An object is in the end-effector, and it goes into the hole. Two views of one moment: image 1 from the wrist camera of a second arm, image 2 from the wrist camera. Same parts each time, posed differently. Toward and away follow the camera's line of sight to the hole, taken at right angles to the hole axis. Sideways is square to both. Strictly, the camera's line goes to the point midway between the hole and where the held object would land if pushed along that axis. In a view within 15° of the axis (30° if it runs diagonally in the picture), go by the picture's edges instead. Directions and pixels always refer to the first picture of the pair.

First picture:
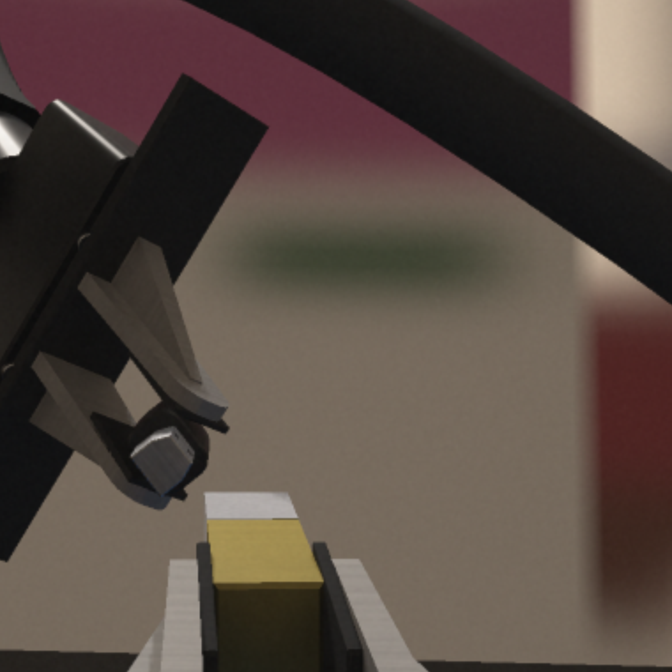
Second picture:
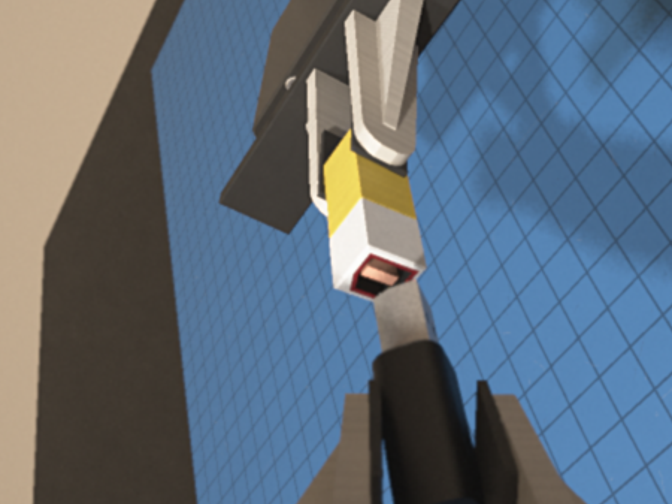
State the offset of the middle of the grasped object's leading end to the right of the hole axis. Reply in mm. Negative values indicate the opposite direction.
-11.4
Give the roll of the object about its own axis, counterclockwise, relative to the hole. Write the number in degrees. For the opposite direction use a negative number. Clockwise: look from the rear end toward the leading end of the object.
-38
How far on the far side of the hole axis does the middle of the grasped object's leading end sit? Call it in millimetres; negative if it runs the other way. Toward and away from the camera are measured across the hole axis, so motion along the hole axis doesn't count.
-7.0
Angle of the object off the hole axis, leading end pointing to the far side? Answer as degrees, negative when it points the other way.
-4
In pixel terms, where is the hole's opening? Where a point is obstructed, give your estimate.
(245,534)

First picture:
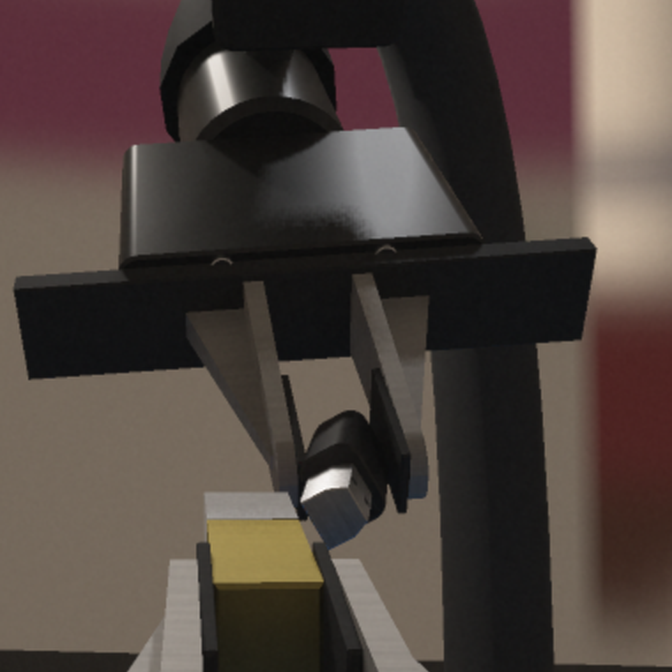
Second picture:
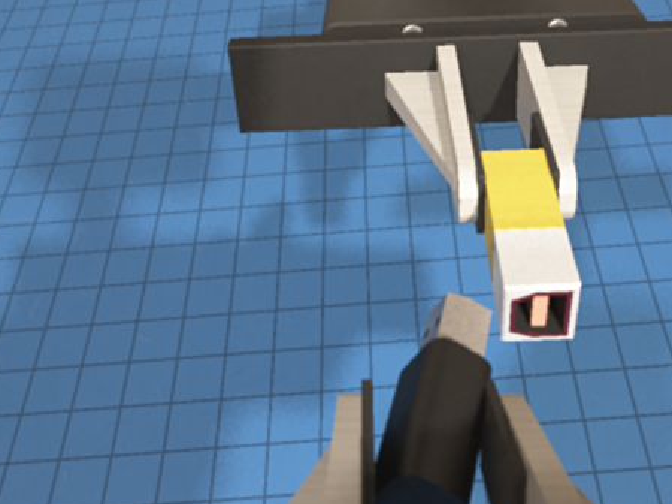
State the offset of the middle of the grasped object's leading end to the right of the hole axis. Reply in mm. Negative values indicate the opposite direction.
13.0
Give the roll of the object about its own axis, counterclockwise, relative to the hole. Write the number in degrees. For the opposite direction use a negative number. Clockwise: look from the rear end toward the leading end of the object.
-31
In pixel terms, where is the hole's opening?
(245,534)

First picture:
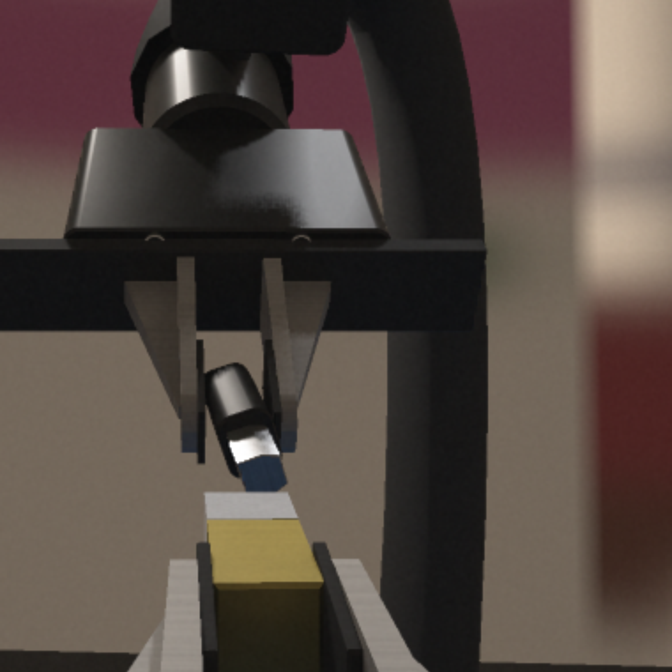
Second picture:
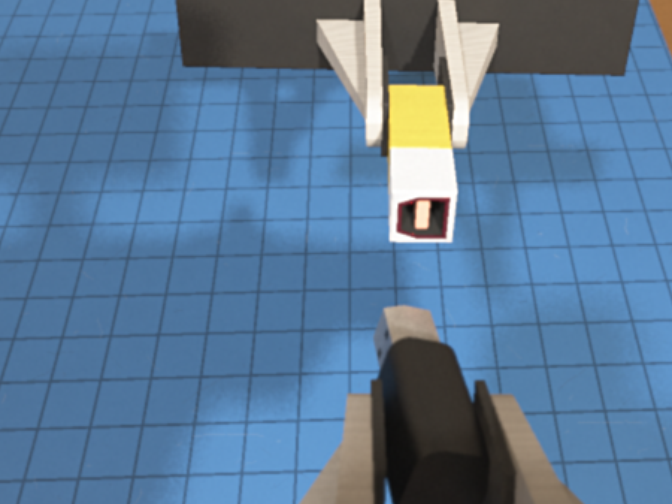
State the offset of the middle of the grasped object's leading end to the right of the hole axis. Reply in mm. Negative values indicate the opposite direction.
5.1
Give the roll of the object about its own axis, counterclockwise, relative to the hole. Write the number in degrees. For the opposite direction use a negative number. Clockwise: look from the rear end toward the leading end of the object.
-18
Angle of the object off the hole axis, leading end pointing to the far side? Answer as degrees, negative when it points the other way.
15
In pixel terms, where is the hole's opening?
(245,534)
